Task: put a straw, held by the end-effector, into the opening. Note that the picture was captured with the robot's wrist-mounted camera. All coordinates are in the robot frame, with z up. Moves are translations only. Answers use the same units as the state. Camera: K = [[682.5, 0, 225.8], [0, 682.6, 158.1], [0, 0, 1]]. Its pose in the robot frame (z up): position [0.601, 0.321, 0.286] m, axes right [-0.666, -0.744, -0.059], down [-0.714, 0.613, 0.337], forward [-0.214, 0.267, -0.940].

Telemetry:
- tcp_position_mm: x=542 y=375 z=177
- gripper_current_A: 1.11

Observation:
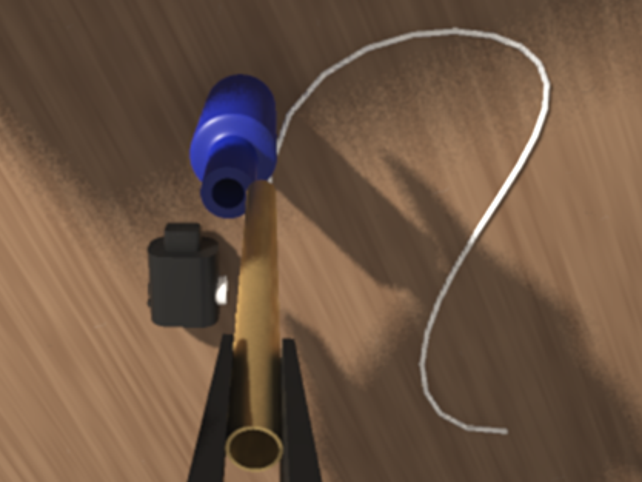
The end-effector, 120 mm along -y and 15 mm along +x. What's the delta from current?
x=15 y=-120 z=0
